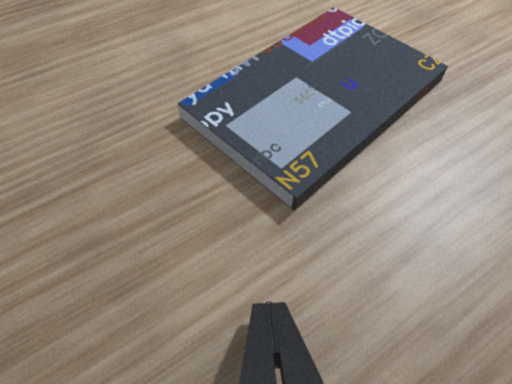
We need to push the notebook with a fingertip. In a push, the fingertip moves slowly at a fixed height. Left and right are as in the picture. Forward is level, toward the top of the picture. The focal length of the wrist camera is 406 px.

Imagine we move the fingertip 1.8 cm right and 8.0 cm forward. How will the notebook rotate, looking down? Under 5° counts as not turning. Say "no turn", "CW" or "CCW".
no turn

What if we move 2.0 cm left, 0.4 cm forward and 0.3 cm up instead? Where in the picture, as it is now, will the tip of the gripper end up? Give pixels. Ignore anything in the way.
(219, 296)
